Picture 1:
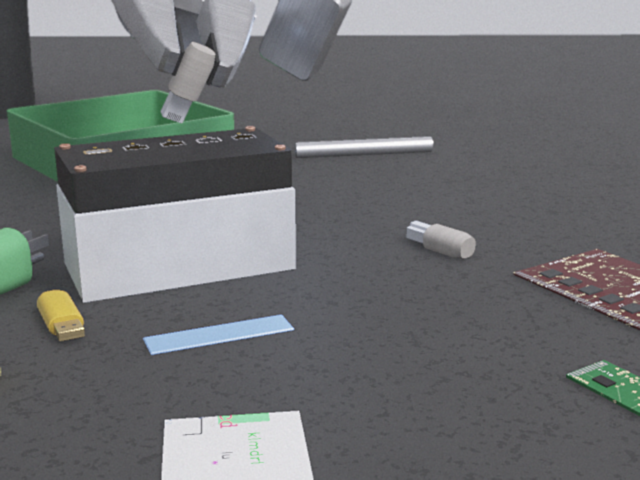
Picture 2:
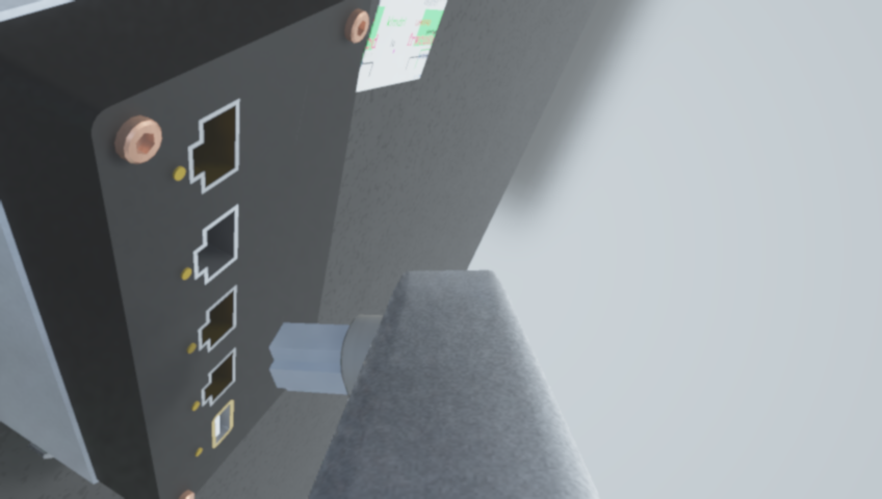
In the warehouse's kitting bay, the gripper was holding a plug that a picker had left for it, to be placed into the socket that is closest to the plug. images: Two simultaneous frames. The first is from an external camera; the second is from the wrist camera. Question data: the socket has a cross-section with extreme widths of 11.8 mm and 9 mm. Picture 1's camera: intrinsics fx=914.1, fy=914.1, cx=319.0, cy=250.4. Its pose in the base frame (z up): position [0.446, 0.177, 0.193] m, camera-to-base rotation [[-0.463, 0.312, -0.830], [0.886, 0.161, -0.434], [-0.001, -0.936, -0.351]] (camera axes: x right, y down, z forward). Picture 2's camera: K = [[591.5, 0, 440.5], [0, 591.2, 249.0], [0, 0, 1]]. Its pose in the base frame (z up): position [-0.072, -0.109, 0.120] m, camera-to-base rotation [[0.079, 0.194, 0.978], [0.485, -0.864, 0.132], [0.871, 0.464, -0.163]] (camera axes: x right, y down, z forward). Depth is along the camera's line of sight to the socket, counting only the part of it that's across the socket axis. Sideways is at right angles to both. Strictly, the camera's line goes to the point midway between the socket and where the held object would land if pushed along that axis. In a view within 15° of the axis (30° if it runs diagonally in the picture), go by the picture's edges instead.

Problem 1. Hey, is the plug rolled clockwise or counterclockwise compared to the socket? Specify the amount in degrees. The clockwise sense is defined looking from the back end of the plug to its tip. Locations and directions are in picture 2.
Clockwise, 1.8°

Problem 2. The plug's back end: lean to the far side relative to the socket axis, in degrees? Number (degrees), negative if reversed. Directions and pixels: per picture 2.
-14.3

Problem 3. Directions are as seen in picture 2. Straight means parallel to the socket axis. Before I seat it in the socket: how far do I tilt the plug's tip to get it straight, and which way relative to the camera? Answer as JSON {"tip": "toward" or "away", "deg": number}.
{"tip": "toward", "deg": 14.3}

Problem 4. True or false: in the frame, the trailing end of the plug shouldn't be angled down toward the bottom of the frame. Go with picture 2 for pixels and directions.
False

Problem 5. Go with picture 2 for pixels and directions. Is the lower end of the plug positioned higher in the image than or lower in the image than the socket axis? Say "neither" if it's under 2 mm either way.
neither

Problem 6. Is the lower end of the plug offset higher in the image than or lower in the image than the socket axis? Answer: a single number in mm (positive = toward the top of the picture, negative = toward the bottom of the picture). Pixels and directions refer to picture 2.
0

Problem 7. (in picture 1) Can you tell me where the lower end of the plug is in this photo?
[171, 117]

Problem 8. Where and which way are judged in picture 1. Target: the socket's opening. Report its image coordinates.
[172, 143]

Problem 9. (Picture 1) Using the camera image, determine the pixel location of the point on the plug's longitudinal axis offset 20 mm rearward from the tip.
[186, 86]

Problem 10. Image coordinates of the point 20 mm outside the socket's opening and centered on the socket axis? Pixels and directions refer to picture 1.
[170, 108]

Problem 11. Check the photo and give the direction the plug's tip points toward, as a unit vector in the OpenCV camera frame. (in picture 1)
[-0.46, 0.81, 0.37]

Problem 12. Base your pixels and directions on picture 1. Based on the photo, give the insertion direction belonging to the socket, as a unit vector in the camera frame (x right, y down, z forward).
[0.00, 0.94, 0.35]

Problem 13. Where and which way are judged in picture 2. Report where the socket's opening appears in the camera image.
[221, 319]

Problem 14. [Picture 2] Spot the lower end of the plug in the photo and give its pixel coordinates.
[284, 356]

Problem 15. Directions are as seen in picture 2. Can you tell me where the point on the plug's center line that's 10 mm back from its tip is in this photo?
[332, 359]

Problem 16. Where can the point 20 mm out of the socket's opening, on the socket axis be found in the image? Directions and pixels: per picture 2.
[306, 369]

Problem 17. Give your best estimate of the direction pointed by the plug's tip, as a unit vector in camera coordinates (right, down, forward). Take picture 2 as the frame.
[-0.97, 0.00, 0.24]

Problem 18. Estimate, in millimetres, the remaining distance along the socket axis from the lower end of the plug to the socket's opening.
15 mm

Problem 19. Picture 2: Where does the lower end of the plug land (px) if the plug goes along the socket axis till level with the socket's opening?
[221, 319]

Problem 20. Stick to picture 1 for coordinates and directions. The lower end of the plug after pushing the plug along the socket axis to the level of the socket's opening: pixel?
[172, 143]

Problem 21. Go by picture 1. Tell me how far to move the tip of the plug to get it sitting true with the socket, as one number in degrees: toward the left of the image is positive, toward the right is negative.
-26.5°
